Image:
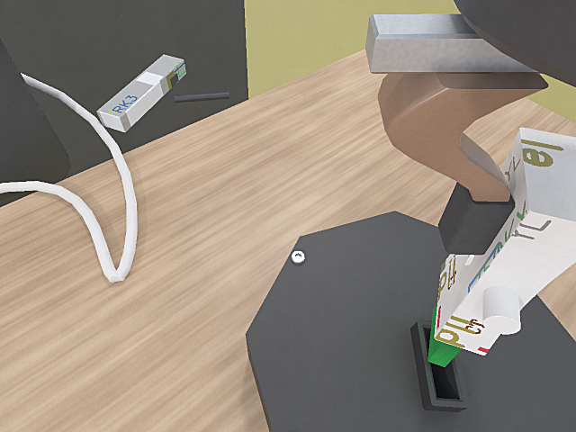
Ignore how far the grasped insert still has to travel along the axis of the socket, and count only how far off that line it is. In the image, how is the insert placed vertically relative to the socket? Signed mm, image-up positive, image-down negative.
+8.5 mm

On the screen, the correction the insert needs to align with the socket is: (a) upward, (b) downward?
(b) downward

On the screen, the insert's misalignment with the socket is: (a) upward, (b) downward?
(a) upward

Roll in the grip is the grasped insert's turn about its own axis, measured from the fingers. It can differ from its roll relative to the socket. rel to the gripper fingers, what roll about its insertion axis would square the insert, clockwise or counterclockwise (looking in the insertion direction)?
counterclockwise

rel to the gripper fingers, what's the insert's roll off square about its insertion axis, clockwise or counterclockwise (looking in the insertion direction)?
clockwise

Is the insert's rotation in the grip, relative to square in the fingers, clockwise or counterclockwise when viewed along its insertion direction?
Clockwise

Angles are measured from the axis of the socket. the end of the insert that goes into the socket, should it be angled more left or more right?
left

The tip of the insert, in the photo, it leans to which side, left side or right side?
right

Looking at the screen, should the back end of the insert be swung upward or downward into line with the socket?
downward

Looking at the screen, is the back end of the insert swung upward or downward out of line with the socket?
upward

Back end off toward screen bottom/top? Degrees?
Toward screen top, 4.7°

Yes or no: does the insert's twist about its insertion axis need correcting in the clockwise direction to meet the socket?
No
